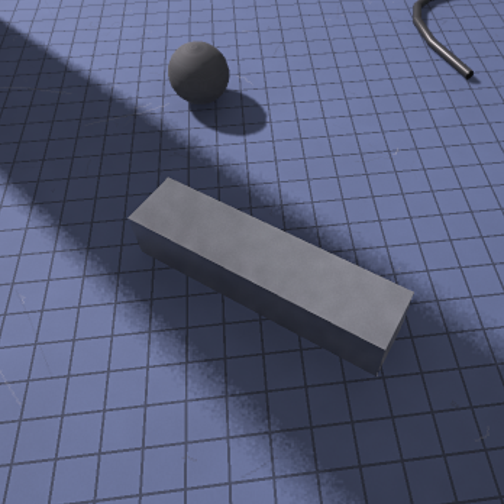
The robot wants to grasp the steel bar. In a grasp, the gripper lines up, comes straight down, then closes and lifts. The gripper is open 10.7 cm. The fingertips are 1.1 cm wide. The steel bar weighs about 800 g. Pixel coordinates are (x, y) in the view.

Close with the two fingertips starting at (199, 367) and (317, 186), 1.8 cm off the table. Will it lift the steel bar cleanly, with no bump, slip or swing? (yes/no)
yes
